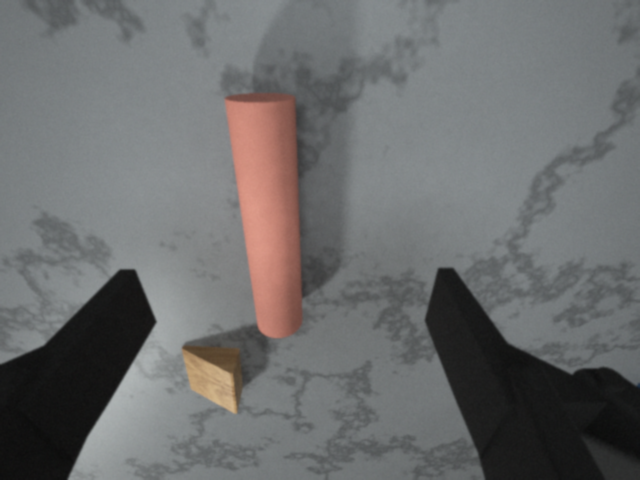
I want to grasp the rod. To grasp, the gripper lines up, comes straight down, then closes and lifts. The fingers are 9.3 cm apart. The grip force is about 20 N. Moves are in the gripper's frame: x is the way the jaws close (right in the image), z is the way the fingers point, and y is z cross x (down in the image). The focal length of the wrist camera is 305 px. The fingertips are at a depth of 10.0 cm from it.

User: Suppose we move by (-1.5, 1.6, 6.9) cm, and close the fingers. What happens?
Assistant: It's held firmly, and lifts cleanly.
